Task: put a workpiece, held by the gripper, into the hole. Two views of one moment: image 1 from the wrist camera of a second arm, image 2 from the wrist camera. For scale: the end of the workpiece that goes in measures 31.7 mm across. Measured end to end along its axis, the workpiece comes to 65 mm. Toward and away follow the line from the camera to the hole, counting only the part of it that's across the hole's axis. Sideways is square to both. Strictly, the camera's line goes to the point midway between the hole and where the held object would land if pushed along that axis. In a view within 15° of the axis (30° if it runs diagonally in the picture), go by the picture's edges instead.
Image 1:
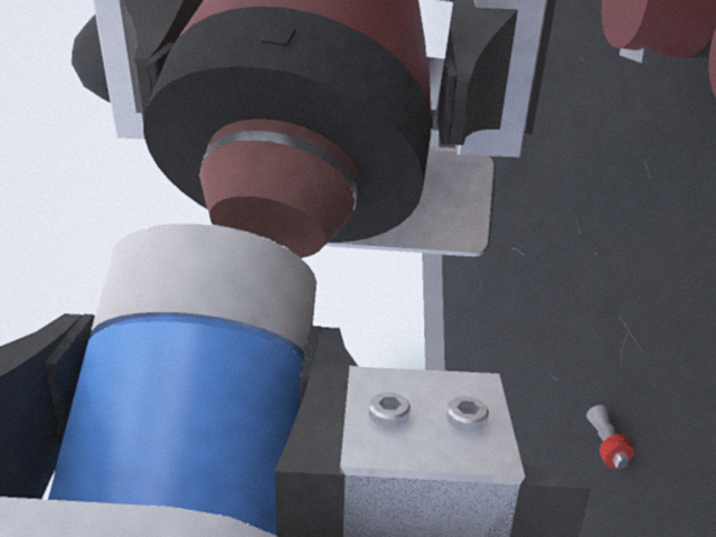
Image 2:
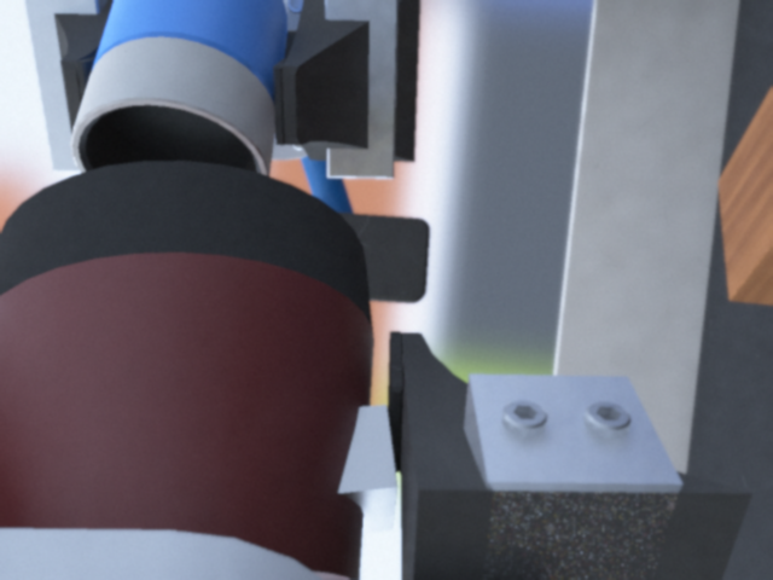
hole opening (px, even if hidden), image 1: (216, 274)
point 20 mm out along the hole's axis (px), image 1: (232, 183)
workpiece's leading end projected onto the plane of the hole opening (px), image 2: (205, 154)
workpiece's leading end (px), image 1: (267, 230)
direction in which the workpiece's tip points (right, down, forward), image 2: [-0.11, -0.85, 0.51]
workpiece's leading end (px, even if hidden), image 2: (195, 208)

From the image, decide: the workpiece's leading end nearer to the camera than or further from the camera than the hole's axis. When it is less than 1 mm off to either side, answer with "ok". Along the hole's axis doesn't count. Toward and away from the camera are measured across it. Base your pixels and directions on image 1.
further

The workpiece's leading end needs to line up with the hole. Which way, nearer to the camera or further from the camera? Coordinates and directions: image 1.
nearer
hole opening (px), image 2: (172, 169)
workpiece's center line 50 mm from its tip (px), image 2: (183, 490)
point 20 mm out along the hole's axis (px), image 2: (154, 257)

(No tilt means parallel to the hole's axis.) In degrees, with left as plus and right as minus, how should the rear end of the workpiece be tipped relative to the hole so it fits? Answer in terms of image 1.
+6°

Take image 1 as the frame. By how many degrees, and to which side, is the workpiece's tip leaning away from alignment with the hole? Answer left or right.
6 degrees, left
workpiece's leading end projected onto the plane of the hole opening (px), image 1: (259, 287)
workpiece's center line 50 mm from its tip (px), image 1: (317, 46)
